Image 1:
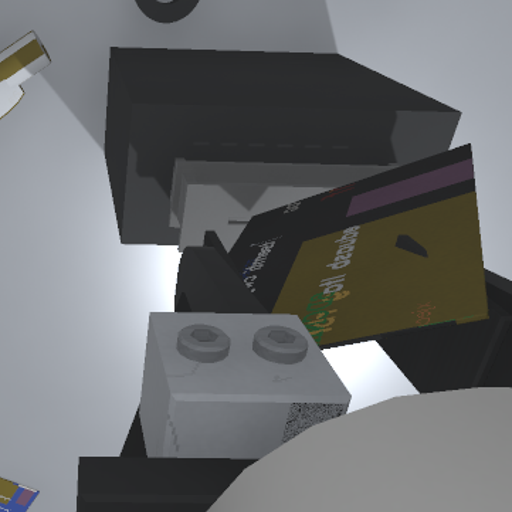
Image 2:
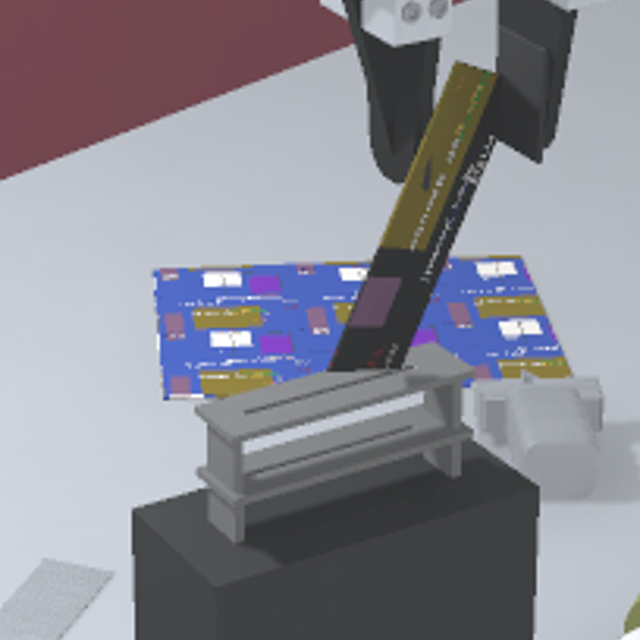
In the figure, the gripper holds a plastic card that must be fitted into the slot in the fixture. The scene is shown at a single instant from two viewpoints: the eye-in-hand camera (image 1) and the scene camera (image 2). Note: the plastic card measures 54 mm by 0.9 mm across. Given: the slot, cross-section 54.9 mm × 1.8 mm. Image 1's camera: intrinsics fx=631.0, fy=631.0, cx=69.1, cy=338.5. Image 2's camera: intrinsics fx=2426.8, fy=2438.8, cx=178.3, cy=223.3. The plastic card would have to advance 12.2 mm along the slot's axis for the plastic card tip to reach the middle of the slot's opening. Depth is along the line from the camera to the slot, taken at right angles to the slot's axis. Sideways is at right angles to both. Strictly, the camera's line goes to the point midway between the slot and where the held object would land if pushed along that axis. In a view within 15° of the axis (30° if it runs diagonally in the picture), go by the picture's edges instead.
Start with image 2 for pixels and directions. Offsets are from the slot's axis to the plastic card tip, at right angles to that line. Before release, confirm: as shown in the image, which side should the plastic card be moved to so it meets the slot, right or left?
Left

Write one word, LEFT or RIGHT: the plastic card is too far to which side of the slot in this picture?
RIGHT

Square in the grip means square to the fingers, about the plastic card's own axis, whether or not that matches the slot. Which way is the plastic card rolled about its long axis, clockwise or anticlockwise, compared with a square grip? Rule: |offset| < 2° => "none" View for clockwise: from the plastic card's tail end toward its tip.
anticlockwise

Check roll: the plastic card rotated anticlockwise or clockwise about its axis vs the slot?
anticlockwise

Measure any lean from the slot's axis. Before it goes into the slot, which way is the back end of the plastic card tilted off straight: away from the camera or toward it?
The back end is tilted 16.2° away from the camera.

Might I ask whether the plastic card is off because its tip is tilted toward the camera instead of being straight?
Yes

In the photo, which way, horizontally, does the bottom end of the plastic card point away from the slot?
Left

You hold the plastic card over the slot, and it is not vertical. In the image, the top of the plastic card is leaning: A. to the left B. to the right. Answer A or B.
B

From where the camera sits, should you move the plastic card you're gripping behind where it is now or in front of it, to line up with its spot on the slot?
Behind

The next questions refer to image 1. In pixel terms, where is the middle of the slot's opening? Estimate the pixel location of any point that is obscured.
[322, 222]

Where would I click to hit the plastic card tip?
[351, 184]

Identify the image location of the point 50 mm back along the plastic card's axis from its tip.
[323, 262]

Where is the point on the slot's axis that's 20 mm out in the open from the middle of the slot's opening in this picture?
[348, 252]

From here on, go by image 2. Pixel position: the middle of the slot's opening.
[331, 388]

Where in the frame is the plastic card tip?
[364, 370]

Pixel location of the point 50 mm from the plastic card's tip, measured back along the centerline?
[436, 197]

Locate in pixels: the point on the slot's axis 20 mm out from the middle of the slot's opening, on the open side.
[331, 322]

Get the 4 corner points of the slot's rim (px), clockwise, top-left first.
[244, 410], [411, 365], [414, 367], [248, 413]

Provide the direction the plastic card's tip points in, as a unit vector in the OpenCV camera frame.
[-0.37, 0.92, 0.13]

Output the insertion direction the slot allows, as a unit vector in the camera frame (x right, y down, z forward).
[0.02, 0.92, 0.39]

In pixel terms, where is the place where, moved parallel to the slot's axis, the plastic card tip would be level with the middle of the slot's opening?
[364, 411]

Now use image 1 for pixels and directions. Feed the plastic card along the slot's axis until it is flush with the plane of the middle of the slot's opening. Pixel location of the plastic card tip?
[334, 169]

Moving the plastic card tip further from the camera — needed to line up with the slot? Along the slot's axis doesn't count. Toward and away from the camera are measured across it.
yes
